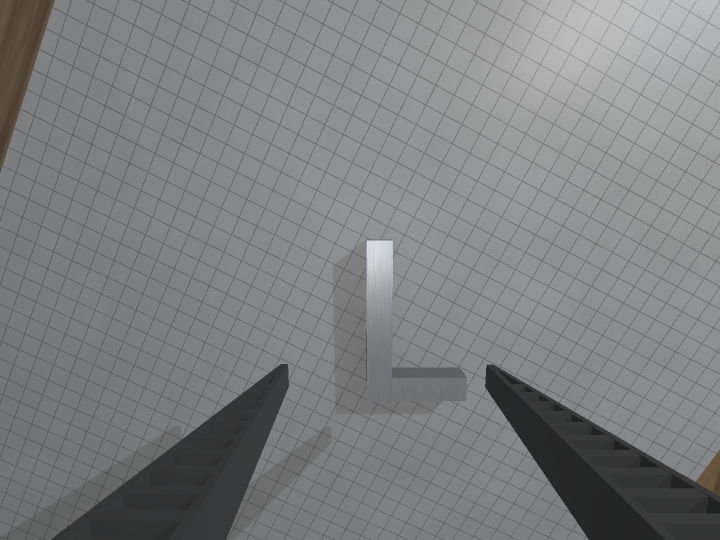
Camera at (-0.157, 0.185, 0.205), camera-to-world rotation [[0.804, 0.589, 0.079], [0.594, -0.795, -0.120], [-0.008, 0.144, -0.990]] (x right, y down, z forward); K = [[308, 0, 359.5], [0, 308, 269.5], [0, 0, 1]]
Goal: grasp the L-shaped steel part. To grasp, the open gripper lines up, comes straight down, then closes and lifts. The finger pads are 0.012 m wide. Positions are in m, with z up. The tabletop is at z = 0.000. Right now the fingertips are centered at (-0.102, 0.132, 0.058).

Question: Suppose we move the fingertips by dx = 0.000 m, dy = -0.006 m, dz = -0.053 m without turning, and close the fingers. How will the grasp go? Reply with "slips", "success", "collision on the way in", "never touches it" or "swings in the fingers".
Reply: success

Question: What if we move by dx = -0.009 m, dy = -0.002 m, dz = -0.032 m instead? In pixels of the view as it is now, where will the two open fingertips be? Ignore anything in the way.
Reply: (287, 345) and (451, 345)

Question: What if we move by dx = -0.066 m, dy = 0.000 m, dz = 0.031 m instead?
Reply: (131, 319) and (386, 319)

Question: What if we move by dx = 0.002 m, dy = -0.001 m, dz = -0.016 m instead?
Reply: (296, 364) and (474, 365)
